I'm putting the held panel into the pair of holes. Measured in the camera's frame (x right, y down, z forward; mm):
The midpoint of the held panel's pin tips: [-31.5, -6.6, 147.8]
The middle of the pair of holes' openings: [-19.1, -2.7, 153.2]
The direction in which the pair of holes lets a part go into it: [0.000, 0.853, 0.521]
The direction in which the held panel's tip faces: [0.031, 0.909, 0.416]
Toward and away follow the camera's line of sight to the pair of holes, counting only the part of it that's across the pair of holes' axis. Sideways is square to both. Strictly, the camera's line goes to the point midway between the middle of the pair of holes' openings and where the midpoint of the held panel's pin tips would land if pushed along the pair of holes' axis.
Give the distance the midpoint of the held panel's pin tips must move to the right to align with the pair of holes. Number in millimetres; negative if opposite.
12.7

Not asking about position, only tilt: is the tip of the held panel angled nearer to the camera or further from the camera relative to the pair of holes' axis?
Nearer

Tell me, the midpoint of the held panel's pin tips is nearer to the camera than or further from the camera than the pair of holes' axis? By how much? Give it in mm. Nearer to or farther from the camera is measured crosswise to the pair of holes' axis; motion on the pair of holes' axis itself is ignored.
Nearer, 0.2 mm
